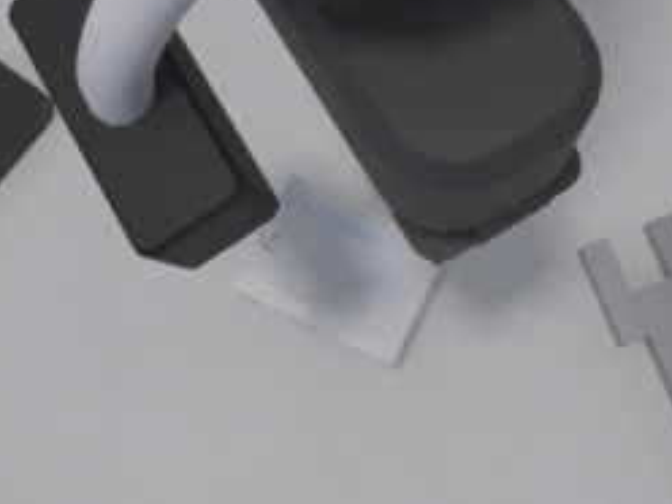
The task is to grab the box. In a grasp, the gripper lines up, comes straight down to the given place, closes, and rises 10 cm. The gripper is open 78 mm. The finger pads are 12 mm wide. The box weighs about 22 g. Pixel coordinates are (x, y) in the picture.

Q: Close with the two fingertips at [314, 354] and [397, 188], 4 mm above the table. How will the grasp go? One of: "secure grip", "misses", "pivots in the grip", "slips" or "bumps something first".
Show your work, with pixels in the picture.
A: Way in: clear.
The fingers overlap it by 20 mm from their tips.
Width at the pads: 51 mm
Once gripped, the pads press on it head-on.
Weight: about 22 g
Center of mass: [342, 272], 4 mm horizontally from the middle of where it's gripped
The pads can hold that.
Answer: secure grip
